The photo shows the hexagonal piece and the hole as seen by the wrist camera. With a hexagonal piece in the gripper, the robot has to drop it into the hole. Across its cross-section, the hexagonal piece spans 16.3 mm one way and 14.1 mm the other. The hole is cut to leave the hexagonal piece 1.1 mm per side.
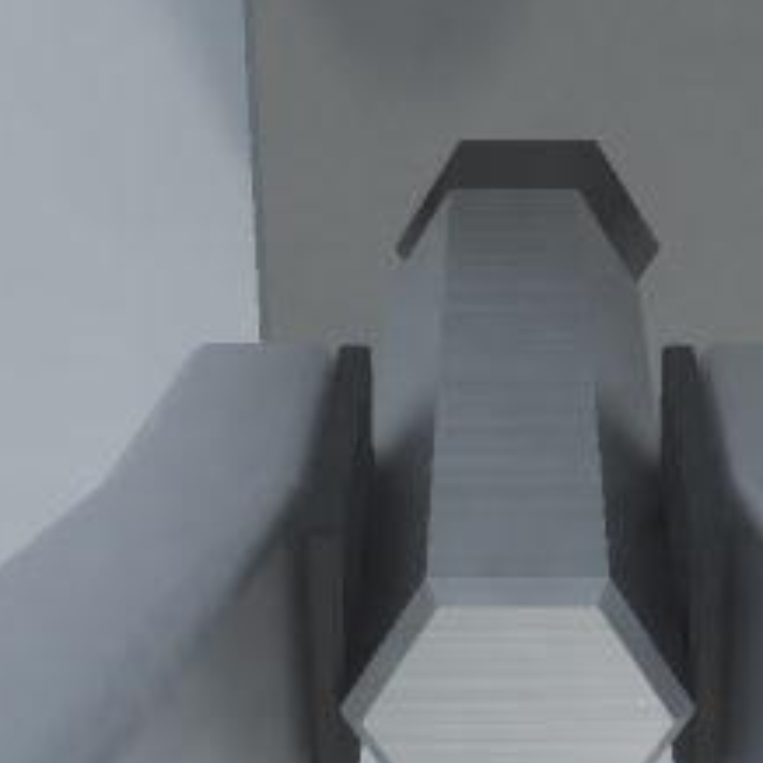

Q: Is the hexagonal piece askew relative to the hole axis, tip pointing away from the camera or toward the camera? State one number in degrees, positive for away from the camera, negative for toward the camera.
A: 0
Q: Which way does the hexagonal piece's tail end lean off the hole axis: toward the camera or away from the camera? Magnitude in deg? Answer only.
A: 0°
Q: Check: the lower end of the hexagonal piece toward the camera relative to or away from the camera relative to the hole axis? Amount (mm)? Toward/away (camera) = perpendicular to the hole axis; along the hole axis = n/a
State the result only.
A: toward, 3 mm
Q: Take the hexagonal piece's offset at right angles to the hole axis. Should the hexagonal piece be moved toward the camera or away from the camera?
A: away from the camera
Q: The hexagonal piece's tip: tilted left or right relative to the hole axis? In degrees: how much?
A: 0°
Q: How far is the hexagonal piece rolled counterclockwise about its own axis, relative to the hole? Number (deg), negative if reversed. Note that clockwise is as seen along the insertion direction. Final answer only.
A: 0
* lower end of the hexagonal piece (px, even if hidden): (513, 282)
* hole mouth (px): (527, 247)
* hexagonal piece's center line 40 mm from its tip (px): (516, 638)
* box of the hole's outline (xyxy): [402, 140, 652, 350]
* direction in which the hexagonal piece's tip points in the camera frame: [-0.01, -0.38, 0.93]
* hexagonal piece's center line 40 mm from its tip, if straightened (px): (516, 638)
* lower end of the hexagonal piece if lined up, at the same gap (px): (529, 319)
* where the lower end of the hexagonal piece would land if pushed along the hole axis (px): (513, 213)
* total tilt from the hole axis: 0°
